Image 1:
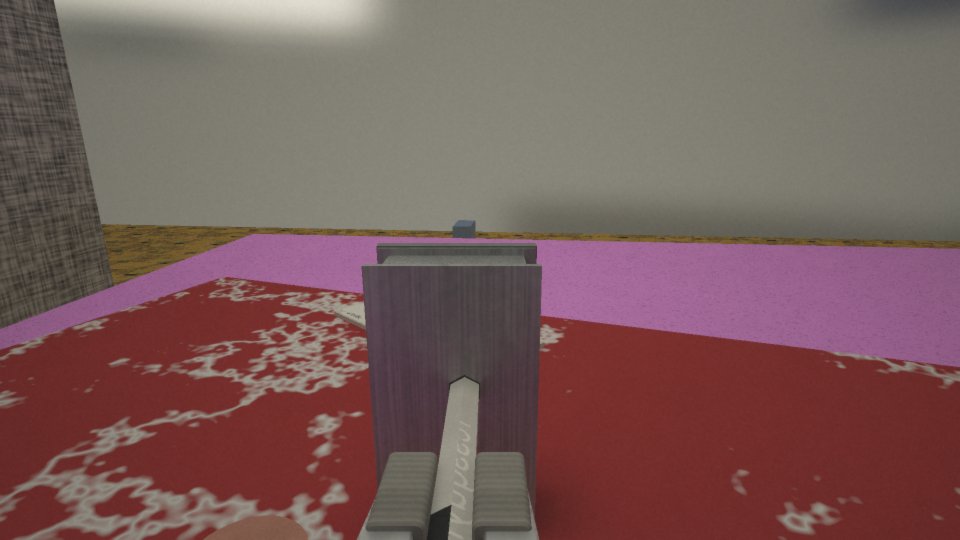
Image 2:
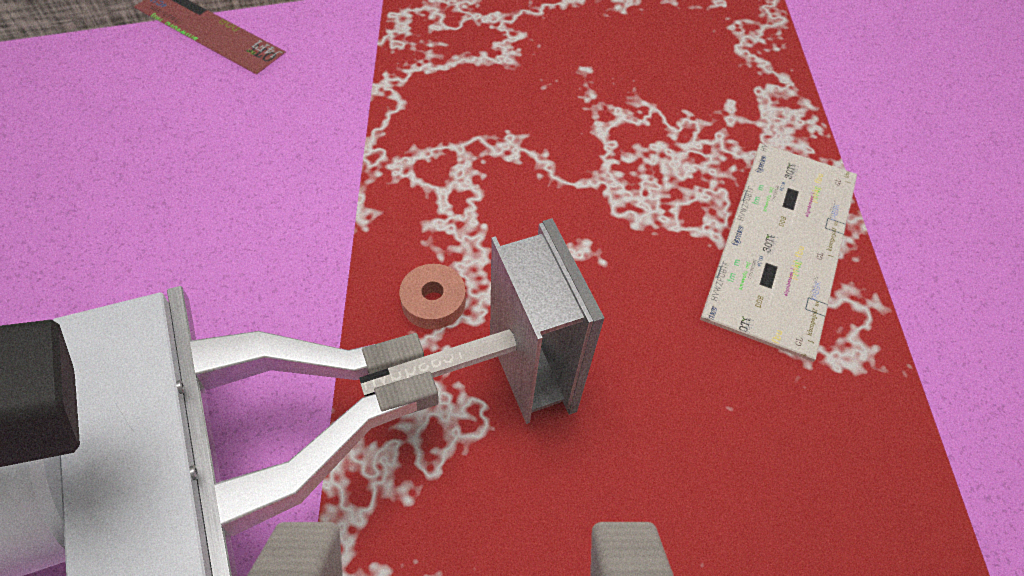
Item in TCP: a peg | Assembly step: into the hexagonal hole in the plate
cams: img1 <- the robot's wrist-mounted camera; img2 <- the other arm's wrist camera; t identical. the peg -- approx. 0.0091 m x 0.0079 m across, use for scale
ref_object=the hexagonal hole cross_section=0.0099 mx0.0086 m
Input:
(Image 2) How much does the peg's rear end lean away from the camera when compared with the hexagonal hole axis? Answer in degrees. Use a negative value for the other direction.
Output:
0

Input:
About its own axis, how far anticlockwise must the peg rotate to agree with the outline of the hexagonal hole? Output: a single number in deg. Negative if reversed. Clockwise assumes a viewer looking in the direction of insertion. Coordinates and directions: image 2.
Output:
0

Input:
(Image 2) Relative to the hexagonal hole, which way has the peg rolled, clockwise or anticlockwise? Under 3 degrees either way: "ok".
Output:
ok
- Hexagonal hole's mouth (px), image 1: (464, 391)
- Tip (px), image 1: (464, 391)
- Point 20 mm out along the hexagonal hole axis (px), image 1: (460, 431)
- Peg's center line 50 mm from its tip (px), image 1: (452, 520)
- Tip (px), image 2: (512, 339)
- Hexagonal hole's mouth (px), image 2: (513, 339)
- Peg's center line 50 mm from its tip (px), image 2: (393, 378)
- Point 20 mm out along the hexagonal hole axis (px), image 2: (466, 354)
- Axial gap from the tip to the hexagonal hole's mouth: 0.2 mm
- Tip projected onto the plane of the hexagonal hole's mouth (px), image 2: (513, 339)
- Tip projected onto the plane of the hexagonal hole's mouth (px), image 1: (464, 391)

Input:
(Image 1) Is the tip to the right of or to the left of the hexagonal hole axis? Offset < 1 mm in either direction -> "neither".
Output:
neither
